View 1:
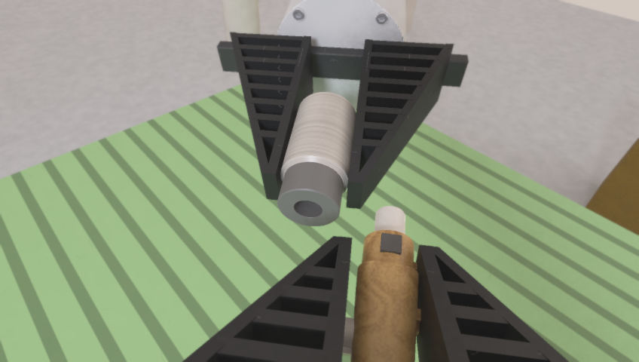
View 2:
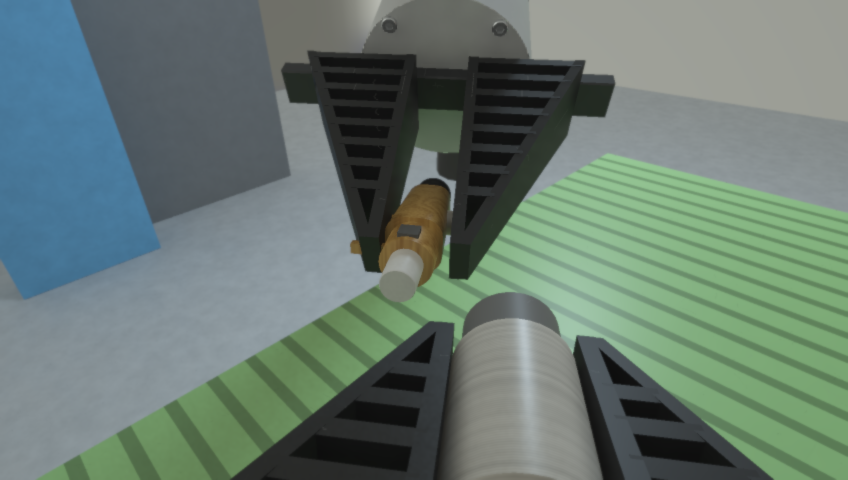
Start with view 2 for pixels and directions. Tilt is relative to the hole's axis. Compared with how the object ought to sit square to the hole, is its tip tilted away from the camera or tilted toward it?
Away from the camera

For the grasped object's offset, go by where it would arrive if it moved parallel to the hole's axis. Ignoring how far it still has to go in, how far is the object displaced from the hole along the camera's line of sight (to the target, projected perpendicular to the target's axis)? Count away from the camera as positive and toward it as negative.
-4.7 mm

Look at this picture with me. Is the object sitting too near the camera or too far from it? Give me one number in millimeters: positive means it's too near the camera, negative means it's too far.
+4.7 mm

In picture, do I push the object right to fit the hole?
Yes

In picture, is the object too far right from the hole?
No

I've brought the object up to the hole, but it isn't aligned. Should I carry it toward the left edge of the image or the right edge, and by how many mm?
The right edge, 24.5 mm

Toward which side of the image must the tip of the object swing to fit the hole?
Right

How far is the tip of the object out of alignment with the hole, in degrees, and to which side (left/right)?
2 degrees, left

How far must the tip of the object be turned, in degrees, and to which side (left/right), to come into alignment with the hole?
2 degrees, right
